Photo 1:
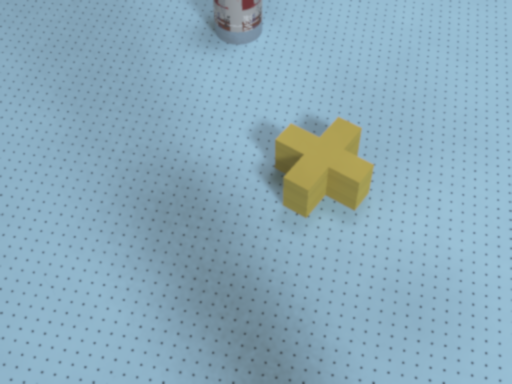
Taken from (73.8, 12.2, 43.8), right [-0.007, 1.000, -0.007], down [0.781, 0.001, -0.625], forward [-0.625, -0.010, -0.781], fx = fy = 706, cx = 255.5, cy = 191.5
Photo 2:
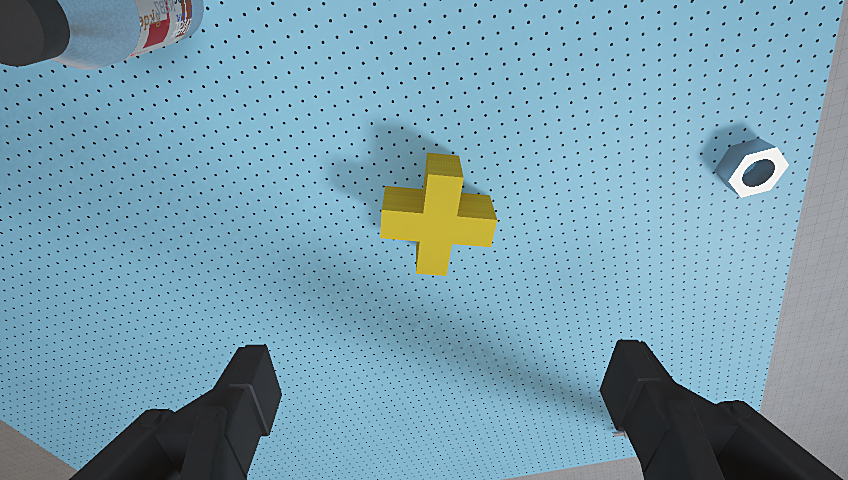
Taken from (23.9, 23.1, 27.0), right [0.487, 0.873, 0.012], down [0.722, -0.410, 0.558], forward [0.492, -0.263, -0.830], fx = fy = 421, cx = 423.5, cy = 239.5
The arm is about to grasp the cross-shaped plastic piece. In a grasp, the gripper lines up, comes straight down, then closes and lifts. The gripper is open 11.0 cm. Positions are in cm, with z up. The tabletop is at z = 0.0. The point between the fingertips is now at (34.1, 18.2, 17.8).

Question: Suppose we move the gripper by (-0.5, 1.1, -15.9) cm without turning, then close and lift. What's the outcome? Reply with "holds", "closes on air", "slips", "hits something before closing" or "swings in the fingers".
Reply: holds

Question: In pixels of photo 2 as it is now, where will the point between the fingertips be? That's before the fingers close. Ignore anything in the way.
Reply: (441, 154)

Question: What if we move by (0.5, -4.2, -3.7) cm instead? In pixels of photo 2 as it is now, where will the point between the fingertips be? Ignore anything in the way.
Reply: (357, 337)

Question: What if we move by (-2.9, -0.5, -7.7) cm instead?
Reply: (393, 198)

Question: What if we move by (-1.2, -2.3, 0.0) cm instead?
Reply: (363, 370)

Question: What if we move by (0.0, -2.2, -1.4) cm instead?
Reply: (386, 356)
